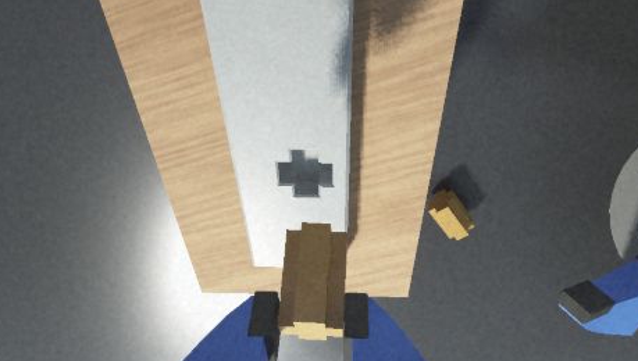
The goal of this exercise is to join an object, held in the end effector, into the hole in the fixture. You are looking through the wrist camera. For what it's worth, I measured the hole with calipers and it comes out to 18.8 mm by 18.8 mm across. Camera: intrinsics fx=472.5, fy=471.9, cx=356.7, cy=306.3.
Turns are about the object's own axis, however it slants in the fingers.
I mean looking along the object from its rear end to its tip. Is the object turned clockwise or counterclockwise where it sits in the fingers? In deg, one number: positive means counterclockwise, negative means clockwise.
0
